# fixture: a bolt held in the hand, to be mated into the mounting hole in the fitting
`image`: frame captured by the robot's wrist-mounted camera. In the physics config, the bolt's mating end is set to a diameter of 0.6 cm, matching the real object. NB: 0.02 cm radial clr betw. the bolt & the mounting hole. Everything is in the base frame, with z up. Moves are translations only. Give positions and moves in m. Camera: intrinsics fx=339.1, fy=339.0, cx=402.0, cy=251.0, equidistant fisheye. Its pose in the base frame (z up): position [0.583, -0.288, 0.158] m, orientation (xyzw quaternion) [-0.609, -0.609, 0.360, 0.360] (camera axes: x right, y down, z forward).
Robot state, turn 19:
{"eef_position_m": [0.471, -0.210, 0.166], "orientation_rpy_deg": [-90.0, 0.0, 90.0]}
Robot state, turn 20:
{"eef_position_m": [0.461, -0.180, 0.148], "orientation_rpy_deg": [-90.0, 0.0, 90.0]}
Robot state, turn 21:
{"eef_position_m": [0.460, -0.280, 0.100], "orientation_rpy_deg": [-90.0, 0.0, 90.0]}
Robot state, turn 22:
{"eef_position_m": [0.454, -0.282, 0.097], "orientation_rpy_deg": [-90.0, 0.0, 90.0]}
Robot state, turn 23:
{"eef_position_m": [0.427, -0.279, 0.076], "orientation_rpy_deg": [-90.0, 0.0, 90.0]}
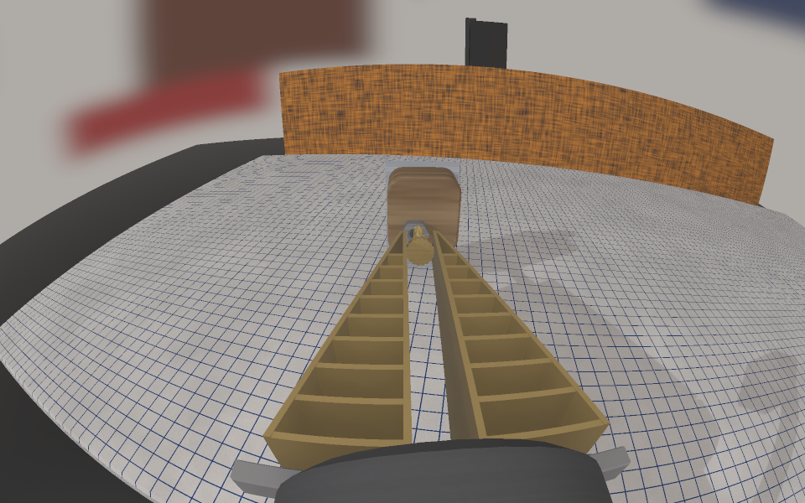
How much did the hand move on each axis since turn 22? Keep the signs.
[-0.027, 0.003, -0.021]
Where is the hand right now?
[0.427, -0.279, 0.076]
